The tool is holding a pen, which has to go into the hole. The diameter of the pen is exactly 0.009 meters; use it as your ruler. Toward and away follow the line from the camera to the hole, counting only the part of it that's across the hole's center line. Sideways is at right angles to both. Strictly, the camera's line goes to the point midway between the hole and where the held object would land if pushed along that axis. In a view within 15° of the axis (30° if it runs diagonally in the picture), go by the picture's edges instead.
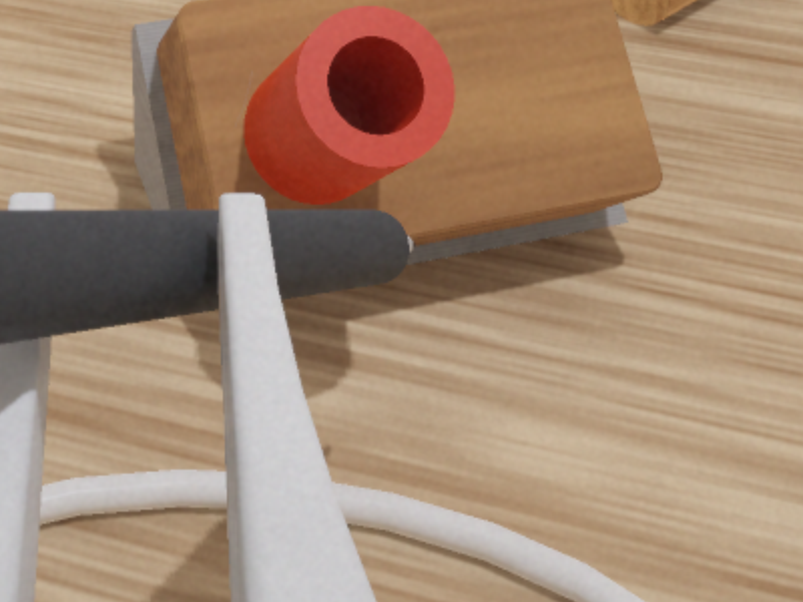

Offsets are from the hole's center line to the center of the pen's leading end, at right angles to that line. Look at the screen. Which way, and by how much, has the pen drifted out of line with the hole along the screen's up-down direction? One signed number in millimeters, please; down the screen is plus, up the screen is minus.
+21 mm
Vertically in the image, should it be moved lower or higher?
Higher
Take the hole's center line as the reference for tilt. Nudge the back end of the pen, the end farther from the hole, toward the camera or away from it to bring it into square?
Away from it
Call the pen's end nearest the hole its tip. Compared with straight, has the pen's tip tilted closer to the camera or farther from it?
Farther from the camera.
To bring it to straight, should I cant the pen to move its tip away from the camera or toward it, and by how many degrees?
Tip toward the camera, 32°
